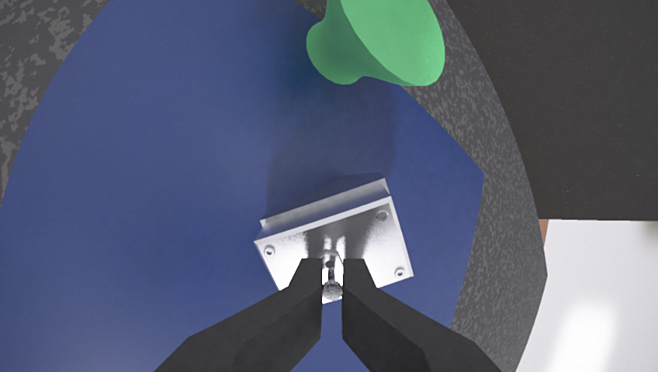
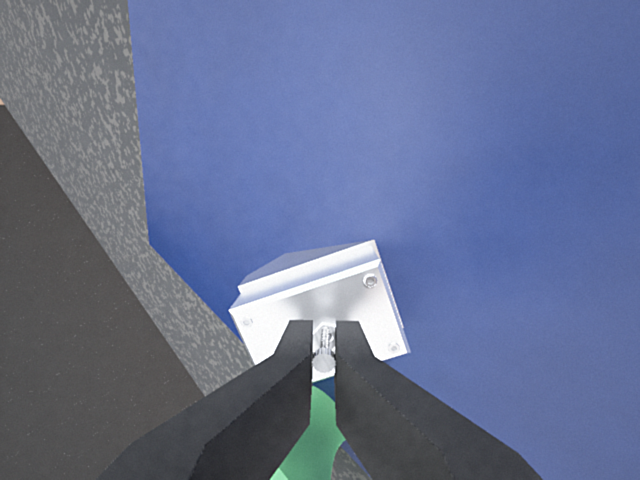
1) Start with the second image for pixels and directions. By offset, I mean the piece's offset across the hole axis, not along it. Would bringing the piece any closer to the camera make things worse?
Yes
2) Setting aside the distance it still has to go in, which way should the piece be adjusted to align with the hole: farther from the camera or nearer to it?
Farther
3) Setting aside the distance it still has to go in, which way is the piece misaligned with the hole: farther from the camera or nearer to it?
Nearer
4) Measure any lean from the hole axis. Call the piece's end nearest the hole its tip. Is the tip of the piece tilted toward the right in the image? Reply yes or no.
yes
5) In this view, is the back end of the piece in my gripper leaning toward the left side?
Yes
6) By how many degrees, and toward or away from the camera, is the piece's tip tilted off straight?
5.3 degrees, toward the camera.
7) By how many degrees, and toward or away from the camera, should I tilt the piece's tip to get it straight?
5.3 degrees, away from the camera.
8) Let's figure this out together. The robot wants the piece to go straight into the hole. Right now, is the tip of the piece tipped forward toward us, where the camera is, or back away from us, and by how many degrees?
Forward toward us, 5.3 degrees.
